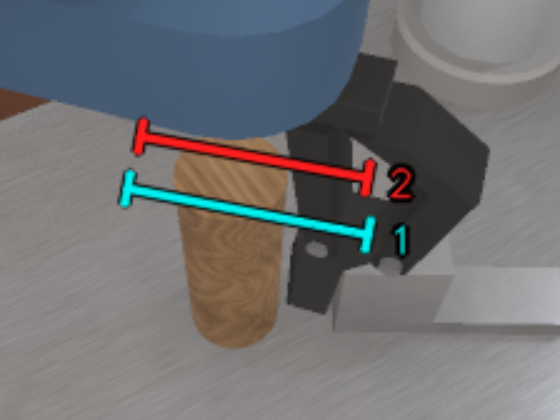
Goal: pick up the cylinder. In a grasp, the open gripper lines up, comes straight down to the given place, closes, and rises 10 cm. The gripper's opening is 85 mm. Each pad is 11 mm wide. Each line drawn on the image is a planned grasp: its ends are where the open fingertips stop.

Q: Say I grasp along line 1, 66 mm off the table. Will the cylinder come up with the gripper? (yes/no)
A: yes
